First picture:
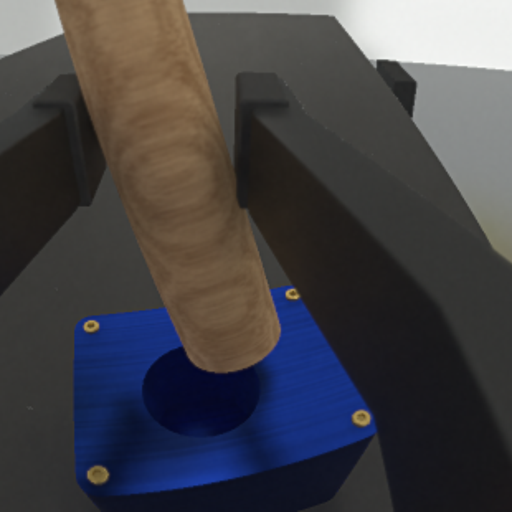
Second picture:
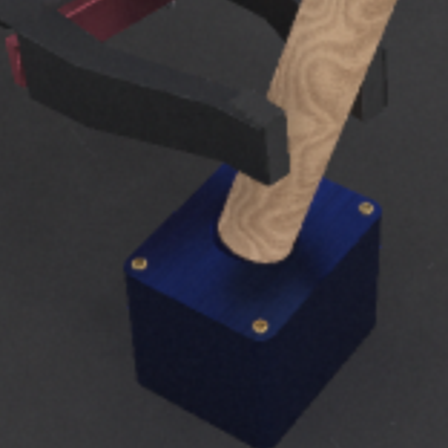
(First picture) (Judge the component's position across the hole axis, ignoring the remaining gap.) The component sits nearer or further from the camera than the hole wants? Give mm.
Further, 9.5 mm.
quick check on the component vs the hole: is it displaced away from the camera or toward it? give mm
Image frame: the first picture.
away from the camera, 9.5 mm
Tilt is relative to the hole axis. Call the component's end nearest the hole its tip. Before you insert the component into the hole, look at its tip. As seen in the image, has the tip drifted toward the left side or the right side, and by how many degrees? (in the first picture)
The right side, 15 degrees
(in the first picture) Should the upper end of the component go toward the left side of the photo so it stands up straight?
No
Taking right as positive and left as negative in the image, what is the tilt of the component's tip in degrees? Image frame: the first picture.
15°
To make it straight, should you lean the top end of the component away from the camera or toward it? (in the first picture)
toward
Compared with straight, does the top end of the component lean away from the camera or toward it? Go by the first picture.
away
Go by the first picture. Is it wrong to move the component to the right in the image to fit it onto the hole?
Yes
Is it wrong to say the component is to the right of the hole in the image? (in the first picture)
No
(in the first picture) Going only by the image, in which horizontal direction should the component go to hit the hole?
Leftward
